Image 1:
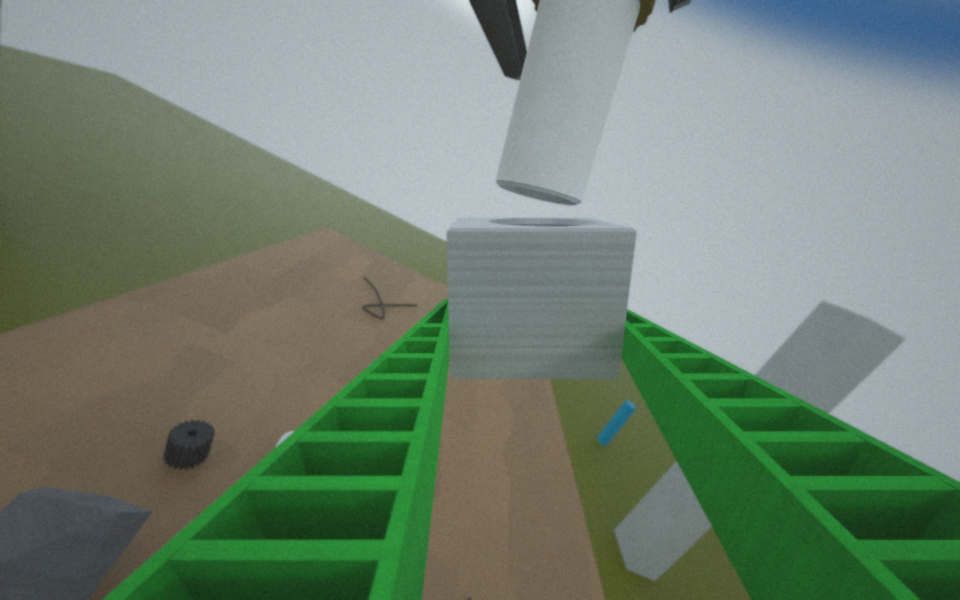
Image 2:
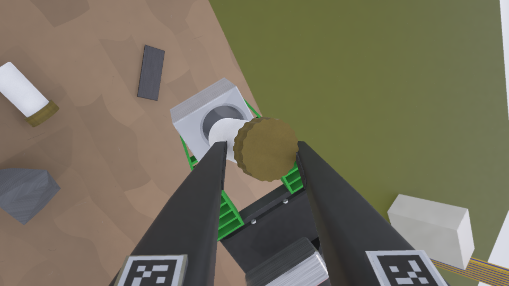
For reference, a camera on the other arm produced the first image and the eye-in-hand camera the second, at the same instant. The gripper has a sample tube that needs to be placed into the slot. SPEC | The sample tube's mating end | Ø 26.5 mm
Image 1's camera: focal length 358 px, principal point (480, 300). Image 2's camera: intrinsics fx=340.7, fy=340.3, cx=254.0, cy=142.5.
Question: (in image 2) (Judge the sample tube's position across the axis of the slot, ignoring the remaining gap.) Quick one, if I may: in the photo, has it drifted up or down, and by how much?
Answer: Down, 4.8 mm

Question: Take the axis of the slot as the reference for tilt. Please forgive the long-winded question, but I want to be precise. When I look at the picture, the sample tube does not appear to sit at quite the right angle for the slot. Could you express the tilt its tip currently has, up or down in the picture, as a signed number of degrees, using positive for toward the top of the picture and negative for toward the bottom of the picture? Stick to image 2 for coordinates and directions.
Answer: -10°

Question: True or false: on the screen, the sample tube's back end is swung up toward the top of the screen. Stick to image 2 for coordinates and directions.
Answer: True

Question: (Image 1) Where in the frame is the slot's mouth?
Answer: (541, 221)

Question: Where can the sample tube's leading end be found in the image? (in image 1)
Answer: (537, 195)

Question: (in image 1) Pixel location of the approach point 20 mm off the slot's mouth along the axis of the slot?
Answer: (544, 154)

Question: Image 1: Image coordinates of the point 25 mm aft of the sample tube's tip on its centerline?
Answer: (561, 107)

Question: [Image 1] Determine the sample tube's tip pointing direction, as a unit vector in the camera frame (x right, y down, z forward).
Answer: [-0.24, 0.95, 0.21]

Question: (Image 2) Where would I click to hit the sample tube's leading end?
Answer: (226, 137)

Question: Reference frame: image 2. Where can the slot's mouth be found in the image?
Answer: (224, 127)

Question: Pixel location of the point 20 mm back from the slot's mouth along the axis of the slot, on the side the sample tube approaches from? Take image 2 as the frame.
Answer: (230, 135)

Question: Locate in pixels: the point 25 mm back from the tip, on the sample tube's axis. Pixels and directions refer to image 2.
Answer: (241, 141)

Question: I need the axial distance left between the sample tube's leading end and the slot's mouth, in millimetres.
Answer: 8.0

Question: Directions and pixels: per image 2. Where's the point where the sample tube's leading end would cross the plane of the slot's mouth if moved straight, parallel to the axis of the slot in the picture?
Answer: (224, 134)

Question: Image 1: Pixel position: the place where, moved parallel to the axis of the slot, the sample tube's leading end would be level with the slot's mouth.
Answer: (535, 222)

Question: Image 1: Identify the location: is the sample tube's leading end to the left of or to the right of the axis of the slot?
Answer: Left

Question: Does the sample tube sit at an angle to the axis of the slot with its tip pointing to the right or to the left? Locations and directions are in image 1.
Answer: Left

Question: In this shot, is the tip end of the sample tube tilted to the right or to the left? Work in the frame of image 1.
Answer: It's tilted to the left.
